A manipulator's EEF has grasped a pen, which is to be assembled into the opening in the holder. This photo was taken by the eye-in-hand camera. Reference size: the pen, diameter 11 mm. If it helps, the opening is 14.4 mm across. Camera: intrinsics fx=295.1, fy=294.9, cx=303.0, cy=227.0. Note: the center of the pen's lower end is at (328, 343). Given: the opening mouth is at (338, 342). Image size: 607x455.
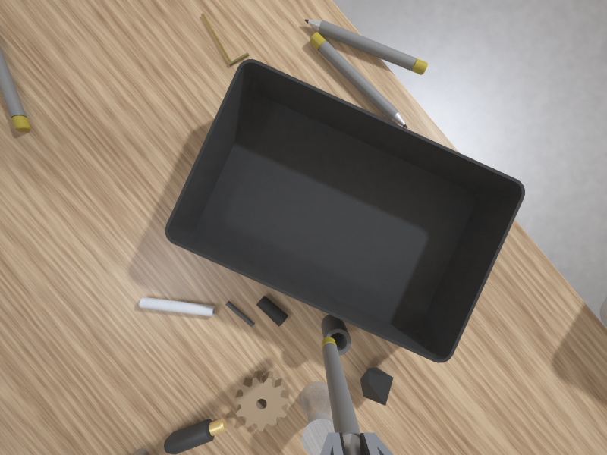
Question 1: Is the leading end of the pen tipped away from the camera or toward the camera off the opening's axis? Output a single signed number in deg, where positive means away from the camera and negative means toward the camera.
0
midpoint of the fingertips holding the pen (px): (351, 453)
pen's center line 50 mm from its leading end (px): (335, 376)
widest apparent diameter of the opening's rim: 18 px
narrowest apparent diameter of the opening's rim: 18 px
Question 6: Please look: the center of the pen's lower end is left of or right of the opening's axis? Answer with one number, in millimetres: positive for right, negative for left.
-7.6
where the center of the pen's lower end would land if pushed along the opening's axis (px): (326, 336)
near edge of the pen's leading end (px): (326, 337)
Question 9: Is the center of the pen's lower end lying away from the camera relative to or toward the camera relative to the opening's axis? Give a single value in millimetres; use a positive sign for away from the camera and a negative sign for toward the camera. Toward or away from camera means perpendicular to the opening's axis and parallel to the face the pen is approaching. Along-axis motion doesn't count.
-6.5
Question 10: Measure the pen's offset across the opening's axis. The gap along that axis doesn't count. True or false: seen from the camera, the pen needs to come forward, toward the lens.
False
